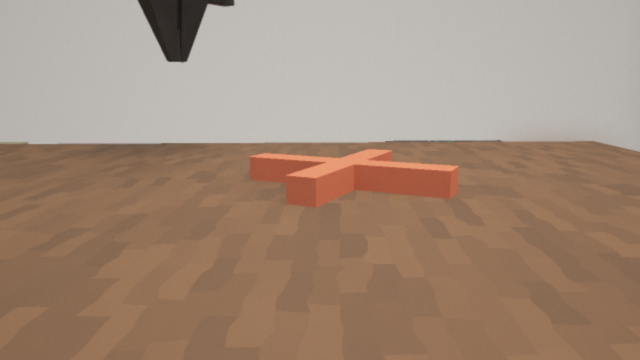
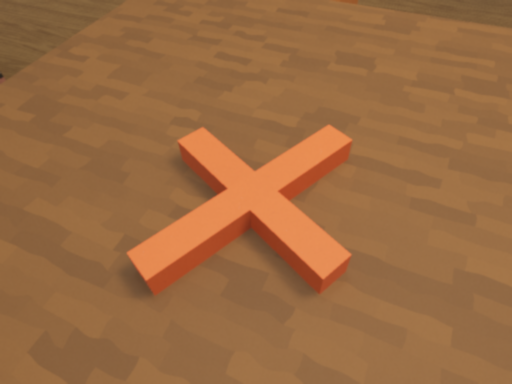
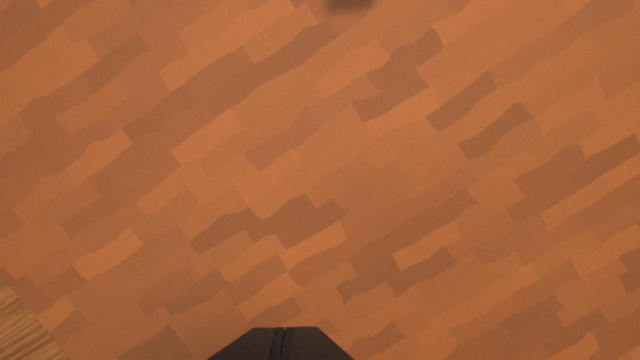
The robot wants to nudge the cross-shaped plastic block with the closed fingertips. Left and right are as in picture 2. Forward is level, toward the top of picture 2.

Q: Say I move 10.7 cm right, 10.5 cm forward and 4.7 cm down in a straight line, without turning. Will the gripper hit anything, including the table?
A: No.
